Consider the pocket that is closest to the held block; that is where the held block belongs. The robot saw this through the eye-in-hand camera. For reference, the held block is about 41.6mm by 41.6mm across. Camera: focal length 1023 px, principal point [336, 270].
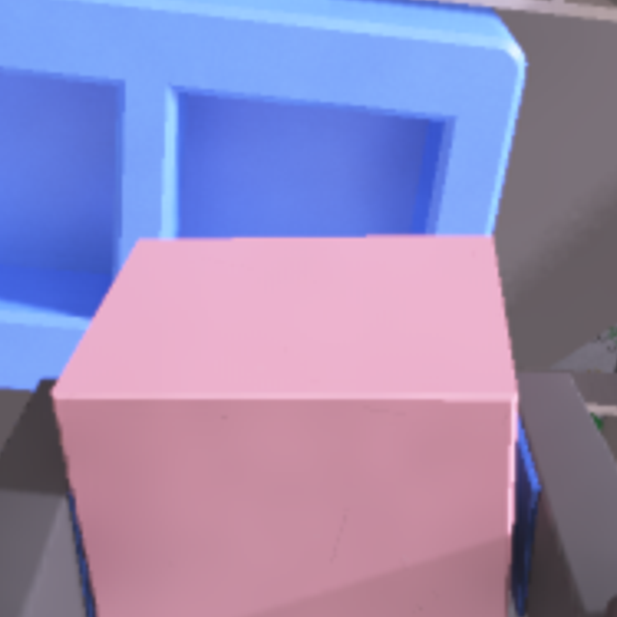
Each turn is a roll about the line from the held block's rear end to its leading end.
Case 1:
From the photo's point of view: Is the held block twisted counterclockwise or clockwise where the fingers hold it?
counterclockwise
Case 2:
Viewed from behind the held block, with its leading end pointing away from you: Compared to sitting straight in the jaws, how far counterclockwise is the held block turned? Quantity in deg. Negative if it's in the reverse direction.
3
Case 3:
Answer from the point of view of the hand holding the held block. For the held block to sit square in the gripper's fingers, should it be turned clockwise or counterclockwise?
clockwise
